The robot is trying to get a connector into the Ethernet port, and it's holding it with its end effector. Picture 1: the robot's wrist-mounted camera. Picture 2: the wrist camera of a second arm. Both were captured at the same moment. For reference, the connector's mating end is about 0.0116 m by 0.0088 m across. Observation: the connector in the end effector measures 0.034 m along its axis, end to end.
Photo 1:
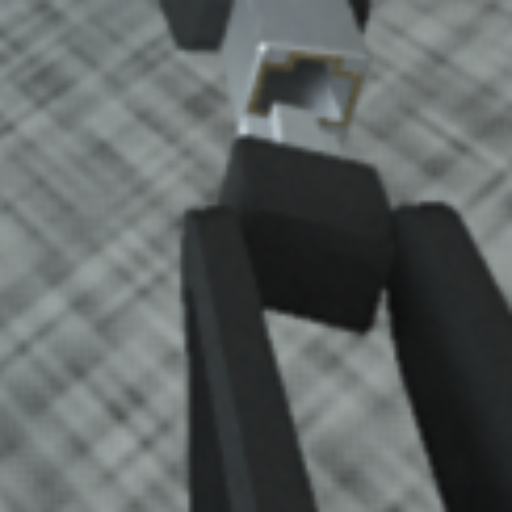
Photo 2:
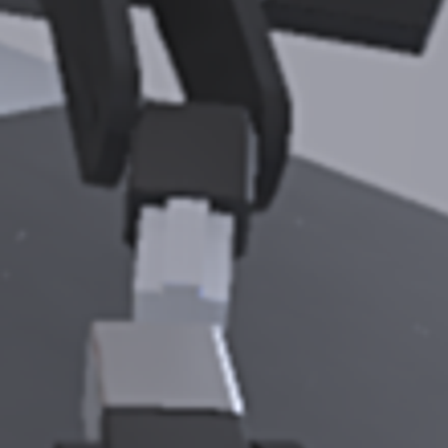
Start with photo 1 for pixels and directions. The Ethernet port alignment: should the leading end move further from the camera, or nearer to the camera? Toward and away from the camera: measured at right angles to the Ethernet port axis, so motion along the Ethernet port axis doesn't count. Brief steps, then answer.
Photo 1: leading end at (283, 147), Ethernet port at (304, 94)
Photo 2: leading end at (179, 312), Ethernet port at (149, 370)
Let g be the gap along the axis, d the offset away from photo 1's camera, and s the offset to the right in photo 1
s ≈ -4.6 mm
In photo 1 it looks 5.6 mm out along the axis: 0.63 g + 0.78 d + 0.01 s = 5.6
In photo 2 it looks 6.6 mm out along the axis: 0.6 g - 0.61 d + 0.52 s = 6.6
Solving: g = 12.3 mm, d = -2.7 mm
Answer: Further
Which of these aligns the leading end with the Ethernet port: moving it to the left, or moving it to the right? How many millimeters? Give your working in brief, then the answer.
Leading end at (283, 147), Ethernet port at (304, 94)
Gap along the axis ≈ 12.1 mm
Pushed straight in, it lands at (266, 88)
Its miss has a component of 34.9 px to the left
Scale that way ≈ 7.65 px/mm
Offset = 34.9 / 7.65 = 4.6 mm
Answer: Right, 4.6 mm
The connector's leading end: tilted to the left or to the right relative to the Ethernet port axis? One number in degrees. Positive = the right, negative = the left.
1
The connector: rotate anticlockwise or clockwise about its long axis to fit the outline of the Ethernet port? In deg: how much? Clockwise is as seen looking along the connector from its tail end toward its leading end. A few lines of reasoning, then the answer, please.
Across its leading end, its midline runs from (237, 136) to (329, 159)
Matched to the Ethernet port, that would run from (237, 138) to (330, 157)
So it's rolled about 2° clockwise
Answer: Anticlockwise, 2 deg
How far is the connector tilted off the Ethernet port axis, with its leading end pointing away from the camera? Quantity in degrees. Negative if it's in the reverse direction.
19
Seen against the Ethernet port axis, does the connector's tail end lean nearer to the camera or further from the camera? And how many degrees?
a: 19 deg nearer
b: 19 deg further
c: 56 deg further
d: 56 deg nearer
a
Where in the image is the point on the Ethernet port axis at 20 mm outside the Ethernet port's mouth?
(337, 196)
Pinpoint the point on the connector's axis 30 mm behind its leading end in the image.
(308, 253)
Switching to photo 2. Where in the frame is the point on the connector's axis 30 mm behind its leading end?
(191, 150)
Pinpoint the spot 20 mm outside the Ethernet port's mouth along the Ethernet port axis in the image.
(131, 279)
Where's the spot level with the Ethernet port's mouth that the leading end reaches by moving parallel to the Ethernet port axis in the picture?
(193, 370)
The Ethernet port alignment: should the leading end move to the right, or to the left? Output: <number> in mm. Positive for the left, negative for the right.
5.1
